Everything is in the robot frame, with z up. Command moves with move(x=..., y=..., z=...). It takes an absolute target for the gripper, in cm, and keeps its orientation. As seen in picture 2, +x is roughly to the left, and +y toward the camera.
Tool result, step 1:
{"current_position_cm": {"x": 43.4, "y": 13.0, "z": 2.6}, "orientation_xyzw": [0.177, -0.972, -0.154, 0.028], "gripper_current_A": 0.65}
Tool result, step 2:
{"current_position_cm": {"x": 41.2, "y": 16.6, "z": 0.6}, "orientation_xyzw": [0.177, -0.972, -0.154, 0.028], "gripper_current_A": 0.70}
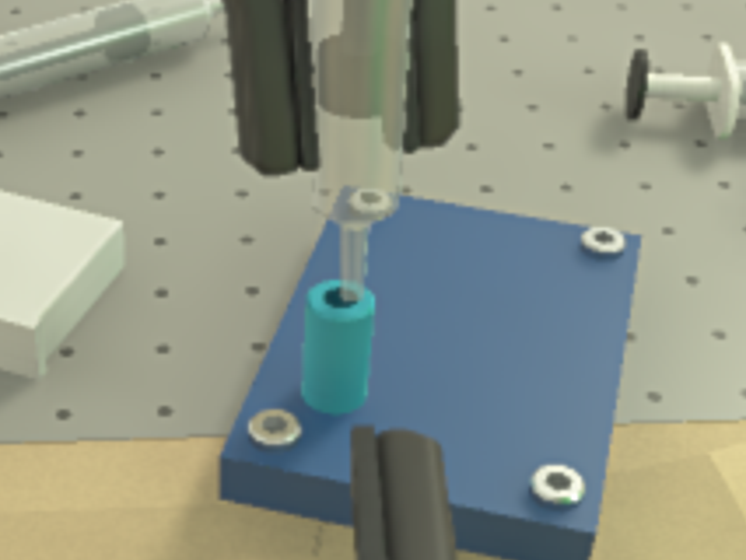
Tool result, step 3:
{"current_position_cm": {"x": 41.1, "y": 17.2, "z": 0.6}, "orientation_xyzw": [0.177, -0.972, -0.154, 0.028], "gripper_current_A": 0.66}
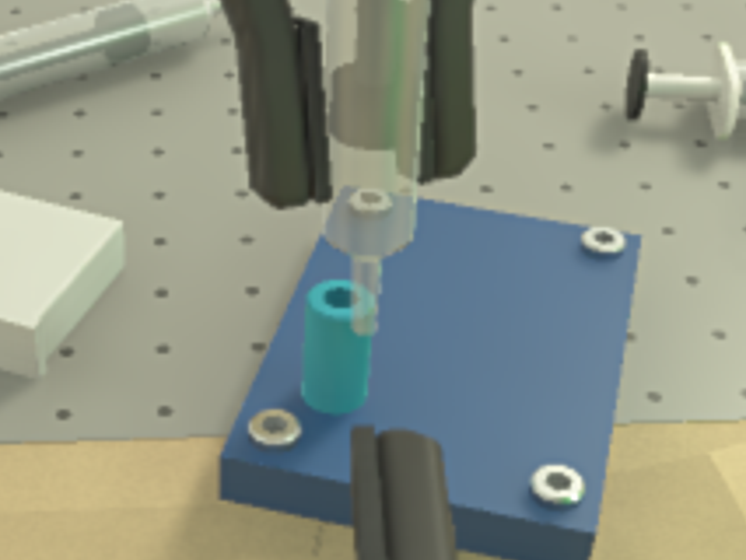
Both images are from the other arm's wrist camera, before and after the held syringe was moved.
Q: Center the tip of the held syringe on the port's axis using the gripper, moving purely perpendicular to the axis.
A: move(x=41.4, y=16.6, z=0.6)
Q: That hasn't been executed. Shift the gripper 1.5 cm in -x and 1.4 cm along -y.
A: move(x=39.6, y=15.8, z=0.6)
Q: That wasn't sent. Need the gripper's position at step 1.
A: {"x": 43.4, "y": 13.0, "z": 2.6}
